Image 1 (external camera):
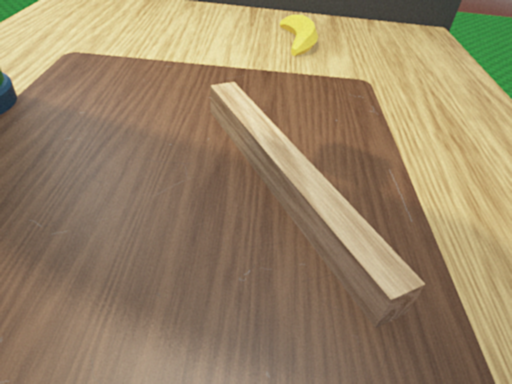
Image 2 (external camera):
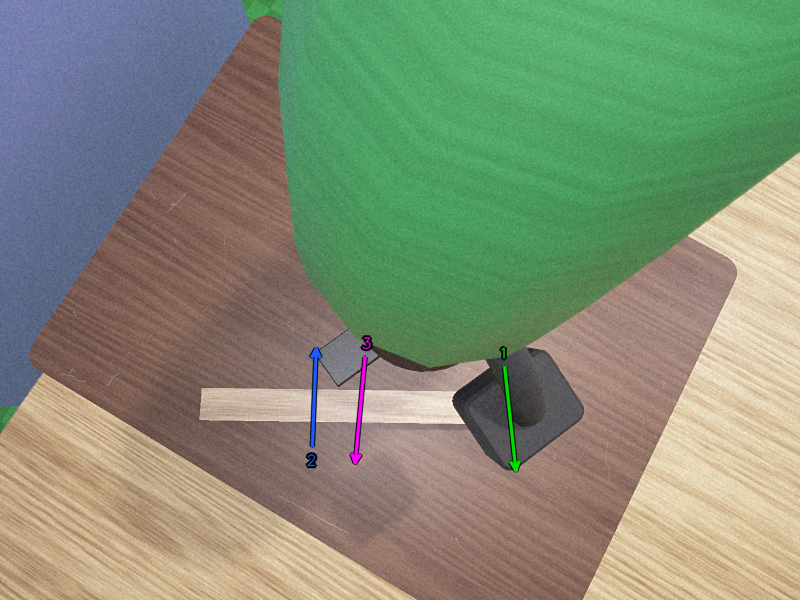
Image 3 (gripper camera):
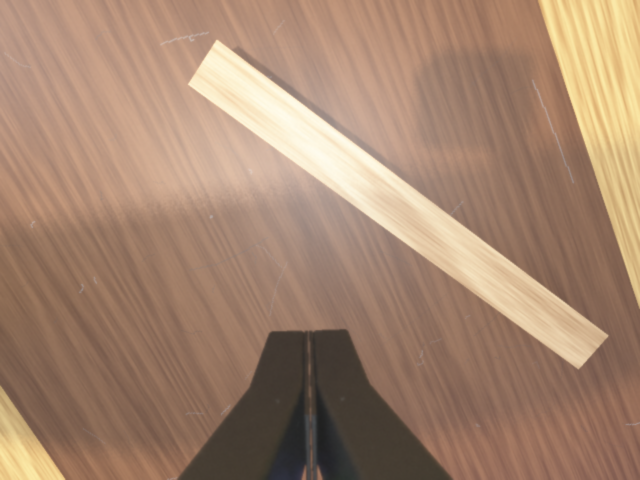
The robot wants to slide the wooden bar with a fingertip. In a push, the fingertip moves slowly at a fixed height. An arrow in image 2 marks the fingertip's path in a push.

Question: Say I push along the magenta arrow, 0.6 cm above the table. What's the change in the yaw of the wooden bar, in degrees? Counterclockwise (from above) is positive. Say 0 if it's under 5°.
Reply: 28
